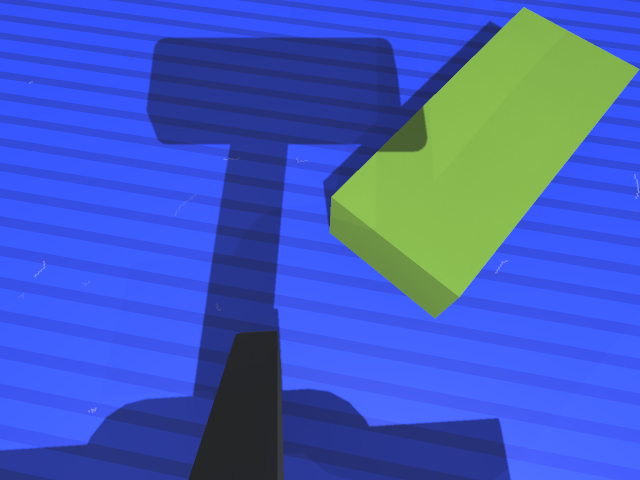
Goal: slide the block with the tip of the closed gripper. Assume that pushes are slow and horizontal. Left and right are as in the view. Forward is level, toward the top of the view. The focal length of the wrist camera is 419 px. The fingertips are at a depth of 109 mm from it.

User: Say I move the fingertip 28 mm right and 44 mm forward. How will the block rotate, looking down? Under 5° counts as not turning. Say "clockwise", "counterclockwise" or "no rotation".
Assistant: clockwise

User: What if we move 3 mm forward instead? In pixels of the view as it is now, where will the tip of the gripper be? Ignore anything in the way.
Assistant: (260, 329)
